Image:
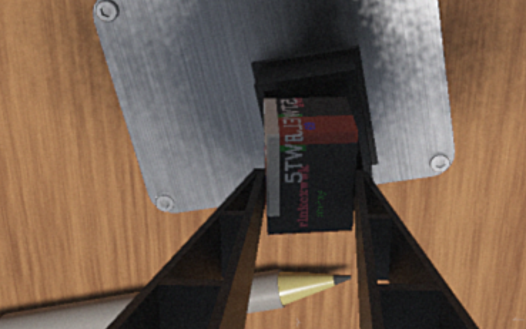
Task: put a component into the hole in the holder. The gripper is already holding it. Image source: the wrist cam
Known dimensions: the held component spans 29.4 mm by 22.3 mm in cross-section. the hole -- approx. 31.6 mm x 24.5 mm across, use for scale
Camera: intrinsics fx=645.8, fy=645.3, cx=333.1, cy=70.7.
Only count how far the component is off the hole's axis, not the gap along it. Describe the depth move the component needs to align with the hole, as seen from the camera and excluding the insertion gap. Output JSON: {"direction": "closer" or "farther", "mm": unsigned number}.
{"direction": "farther", "mm": 0.8}
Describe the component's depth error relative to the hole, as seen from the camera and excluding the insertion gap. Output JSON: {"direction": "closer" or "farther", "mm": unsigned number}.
{"direction": "closer", "mm": 0.8}
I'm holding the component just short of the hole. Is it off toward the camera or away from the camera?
It's off toward the camera.
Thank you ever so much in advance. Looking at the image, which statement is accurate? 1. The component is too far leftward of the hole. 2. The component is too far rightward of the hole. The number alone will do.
1
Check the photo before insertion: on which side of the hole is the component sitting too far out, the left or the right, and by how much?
The left, 2.8 mm
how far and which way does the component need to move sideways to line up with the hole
2.8 mm right
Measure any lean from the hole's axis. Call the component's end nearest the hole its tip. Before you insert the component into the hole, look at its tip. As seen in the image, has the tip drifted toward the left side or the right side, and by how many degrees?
The left side, 8 degrees
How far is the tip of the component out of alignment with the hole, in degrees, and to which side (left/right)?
8 degrees, left
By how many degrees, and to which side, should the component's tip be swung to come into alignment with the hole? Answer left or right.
8 degrees, right
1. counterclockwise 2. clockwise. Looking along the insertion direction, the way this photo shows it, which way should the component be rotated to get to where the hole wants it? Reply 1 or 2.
1
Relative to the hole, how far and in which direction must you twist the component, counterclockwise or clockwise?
Twist it 11° counterclockwise.
